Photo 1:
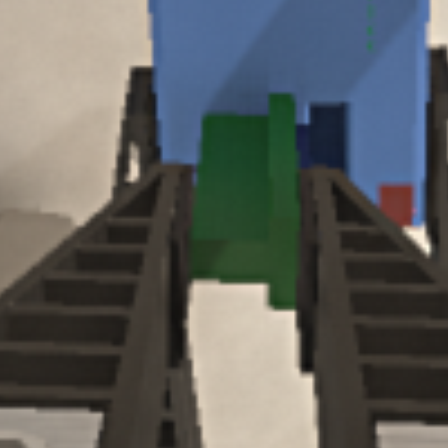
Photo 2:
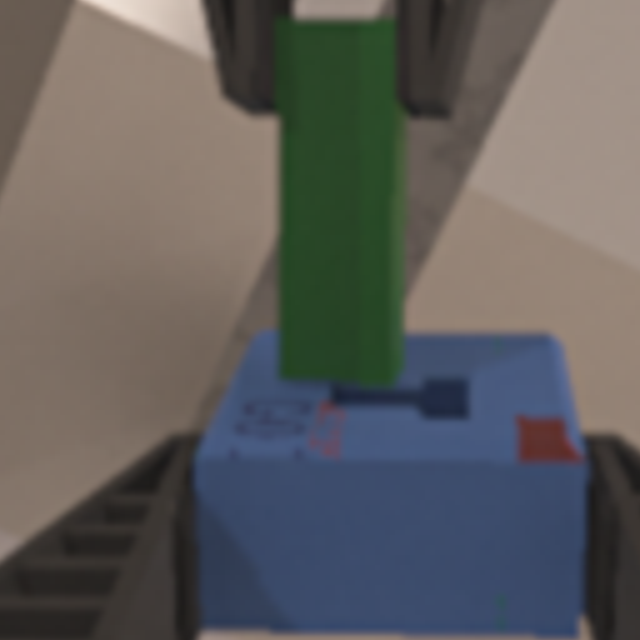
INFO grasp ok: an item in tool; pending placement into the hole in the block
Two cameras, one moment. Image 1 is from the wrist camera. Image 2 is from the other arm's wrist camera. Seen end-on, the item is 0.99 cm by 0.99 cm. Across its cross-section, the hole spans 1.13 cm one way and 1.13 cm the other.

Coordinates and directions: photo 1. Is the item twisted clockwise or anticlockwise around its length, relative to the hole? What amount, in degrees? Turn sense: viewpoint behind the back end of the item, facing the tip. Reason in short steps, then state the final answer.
Across its tip, its midline runs from (202, 131) to (292, 134)
Matched to the hole, that would run from (202, 134) to (292, 131)
So it's rolled about 4° clockwise
=> 4° clockwise

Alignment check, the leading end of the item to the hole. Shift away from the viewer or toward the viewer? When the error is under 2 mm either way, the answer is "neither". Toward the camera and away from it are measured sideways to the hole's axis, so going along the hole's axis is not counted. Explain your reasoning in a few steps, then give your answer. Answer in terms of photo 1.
Photo 1: tip at (247, 133), hole at (296, 149)
Photo 2: tip at (340, 376), hole at (402, 395)
Let g be the gap along the axis, d the offset away from photo 1's camera, and s the offset to the right in photo 1
s ≈ -5.4 mm
In photo 1 it looks -2.0 mm out along the axis: 0.53 g + 0.85 d + 0.03 s = -2.0
In photo 2 it looks 1.6 mm out along the axis: 0.95 g - 0.3 d - 0.02 s = 1.6
Solving: g = 0.7 mm, d = -2.6 mm
=> away

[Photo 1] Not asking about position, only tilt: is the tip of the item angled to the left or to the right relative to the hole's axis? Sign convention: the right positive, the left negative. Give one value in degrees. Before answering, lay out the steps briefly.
Tip at (247, 133)
20 mm back along its center line: (245, 215)
If it were straight, that would be at (245, 236)
The difference has a component of 0.0 px to the right
At about 10.15 px/mm, that's 0.0 / 10.15 = 0.0 mm
Its back end leans asin(0.0 / 20) = 0° that way
=> 0

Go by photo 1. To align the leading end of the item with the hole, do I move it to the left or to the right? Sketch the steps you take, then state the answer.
Tip at (247, 133), hole at (296, 149)
Gap along the axis ≈ 0.7 mm
Pushed straight in, it lands at (247, 129)
Its miss has a component of 48.6 px to the left
Scale that way ≈ 8.98 px/mm
Offset = 48.6 / 8.98 = 5.4 mm
=> right

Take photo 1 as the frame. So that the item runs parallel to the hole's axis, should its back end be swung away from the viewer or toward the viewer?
away

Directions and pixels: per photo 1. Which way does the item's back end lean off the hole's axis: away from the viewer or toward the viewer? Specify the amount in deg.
7° toward

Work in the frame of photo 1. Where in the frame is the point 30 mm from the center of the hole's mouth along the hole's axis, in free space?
(302, 315)

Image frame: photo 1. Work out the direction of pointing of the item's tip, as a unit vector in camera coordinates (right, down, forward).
[0.06, -0.41, 0.91]

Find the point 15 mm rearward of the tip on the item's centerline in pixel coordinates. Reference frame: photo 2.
(340, 197)

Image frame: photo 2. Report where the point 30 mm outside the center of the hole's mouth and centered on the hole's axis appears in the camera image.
(402, 24)

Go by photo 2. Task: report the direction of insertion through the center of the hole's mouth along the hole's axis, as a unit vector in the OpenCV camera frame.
[0.00, 0.95, 0.30]

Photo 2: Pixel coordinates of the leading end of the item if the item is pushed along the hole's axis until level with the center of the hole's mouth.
(340, 384)

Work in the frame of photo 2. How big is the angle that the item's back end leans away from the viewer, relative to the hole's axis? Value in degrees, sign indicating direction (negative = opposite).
7

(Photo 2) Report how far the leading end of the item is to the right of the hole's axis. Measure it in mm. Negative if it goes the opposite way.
-5.2

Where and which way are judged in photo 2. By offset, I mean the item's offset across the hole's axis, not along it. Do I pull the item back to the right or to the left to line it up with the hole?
right
